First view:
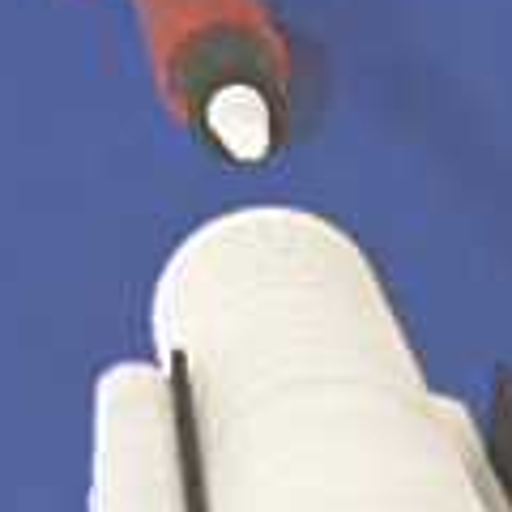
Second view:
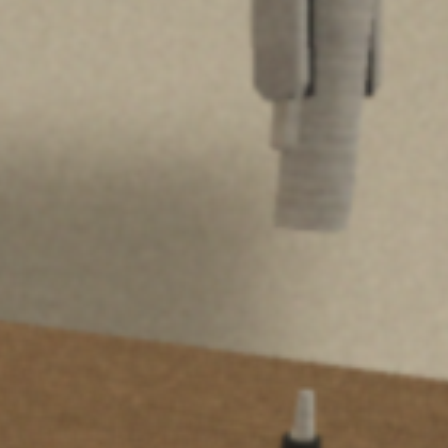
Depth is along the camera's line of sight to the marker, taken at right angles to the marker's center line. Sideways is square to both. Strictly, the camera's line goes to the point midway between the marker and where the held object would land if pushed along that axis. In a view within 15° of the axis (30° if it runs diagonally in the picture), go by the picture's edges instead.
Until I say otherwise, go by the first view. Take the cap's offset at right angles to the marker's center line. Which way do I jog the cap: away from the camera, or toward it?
toward

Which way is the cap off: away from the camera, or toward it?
away

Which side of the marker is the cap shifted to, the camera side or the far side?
The far side, 2.6 mm.

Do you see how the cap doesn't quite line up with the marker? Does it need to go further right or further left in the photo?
It needs to go further right.

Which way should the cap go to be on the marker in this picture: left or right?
right

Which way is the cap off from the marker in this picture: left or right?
left
